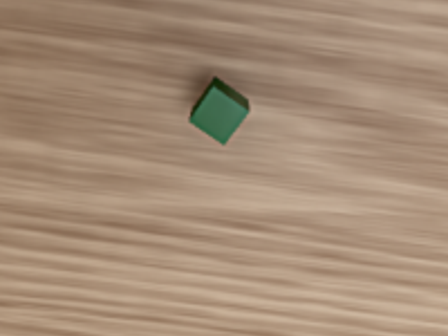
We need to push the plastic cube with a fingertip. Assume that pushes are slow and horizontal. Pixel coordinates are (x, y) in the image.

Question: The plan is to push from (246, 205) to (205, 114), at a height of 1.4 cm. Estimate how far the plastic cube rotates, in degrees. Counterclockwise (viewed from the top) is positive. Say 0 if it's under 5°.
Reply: -33
